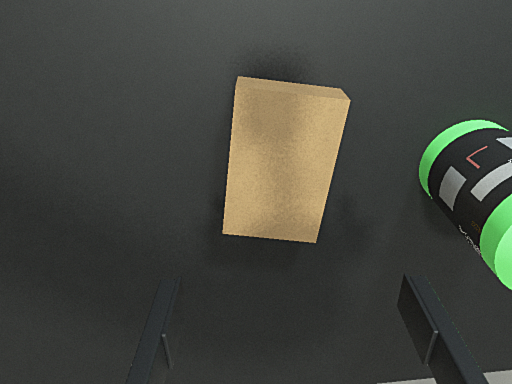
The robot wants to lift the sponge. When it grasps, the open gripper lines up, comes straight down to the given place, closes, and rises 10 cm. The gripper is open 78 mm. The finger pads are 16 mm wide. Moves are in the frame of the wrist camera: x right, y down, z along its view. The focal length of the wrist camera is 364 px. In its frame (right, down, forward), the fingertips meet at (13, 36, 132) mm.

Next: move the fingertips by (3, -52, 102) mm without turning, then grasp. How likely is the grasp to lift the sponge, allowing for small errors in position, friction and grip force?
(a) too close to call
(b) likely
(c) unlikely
b

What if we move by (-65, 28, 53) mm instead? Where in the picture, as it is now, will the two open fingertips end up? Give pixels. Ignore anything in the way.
(77, 318) and (230, 316)
